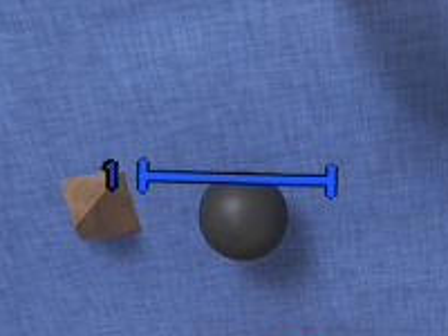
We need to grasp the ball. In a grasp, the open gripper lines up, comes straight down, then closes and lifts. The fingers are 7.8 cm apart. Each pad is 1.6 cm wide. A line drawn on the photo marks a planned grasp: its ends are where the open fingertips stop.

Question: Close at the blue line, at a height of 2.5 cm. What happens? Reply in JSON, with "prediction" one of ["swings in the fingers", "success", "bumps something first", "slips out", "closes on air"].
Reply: {"prediction": "slips out"}
